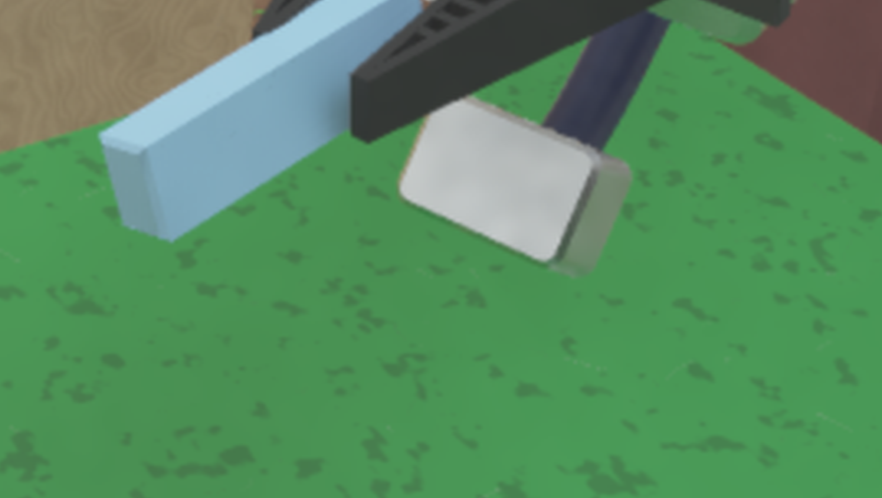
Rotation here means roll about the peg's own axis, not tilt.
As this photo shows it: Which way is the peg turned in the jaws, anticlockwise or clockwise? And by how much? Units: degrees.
Anticlockwise, 17°
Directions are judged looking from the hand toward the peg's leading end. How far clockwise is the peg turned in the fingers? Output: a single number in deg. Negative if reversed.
17
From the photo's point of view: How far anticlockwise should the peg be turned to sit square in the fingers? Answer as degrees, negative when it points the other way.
-17
